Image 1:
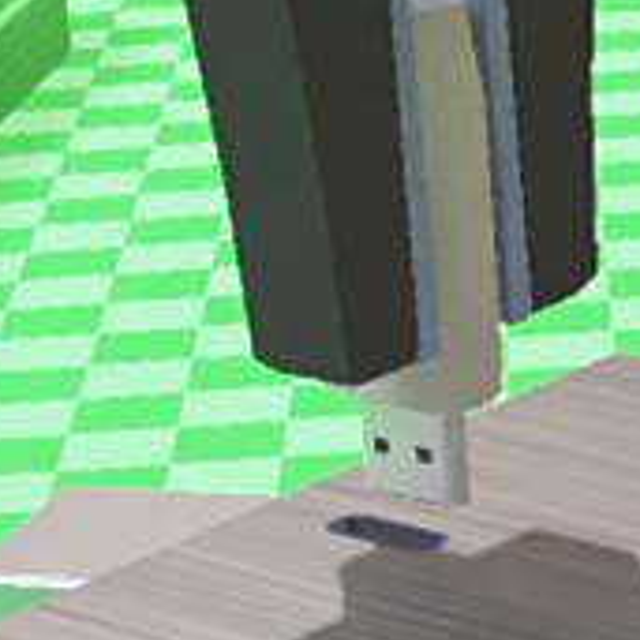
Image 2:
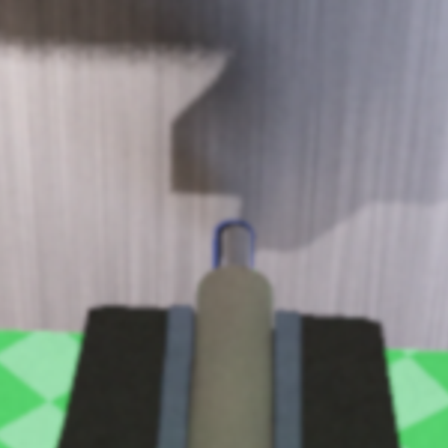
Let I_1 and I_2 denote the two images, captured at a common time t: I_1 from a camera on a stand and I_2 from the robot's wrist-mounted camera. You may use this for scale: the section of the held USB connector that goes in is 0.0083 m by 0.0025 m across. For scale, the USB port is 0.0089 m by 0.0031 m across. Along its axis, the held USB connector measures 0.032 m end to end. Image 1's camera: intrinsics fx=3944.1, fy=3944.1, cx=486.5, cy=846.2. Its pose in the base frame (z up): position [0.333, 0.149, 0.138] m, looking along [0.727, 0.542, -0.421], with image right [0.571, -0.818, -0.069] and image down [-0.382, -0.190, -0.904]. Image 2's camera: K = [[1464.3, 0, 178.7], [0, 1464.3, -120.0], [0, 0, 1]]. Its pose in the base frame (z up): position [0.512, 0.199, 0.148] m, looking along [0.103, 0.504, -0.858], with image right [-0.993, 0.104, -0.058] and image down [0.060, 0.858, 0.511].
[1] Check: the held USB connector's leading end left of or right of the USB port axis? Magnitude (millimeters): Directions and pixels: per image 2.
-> 0.3 mm right
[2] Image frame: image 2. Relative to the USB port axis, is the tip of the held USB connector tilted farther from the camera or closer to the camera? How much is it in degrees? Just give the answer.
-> 0.0°
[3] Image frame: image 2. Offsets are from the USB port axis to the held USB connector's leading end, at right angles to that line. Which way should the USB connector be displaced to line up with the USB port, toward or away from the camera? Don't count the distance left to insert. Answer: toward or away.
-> away
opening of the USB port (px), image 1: [387, 533]
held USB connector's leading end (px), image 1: [420, 493]
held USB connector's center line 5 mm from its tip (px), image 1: [414, 419]
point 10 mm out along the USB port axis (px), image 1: [374, 387]
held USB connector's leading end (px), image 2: [236, 258]
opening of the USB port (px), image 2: [233, 257]
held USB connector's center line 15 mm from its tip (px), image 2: [231, 394]
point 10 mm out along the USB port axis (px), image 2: [229, 342]
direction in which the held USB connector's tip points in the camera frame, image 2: [0.06, -0.51, 0.86]
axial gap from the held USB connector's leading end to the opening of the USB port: 3.5 mm
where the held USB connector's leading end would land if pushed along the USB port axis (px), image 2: [237, 230]
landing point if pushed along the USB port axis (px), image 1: [424, 544]
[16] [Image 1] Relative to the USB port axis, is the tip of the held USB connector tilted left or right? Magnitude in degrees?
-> 0.0°
